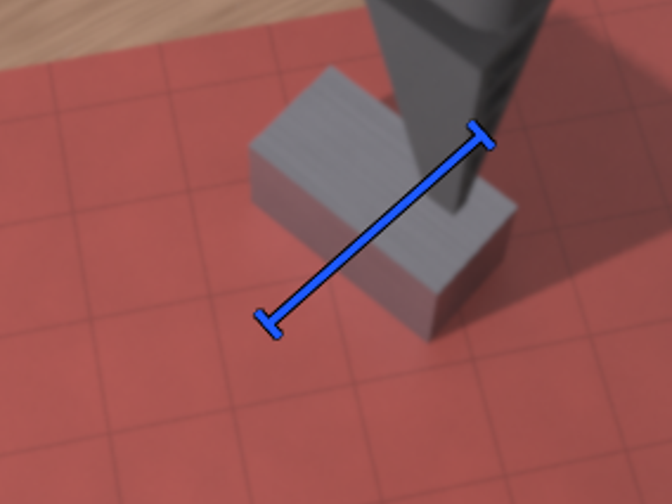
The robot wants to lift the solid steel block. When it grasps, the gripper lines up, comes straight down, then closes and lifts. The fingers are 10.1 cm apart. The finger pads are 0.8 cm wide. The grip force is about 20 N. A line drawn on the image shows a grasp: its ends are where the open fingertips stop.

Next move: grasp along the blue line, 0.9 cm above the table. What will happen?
It's held firmly, and lifts cleanly.
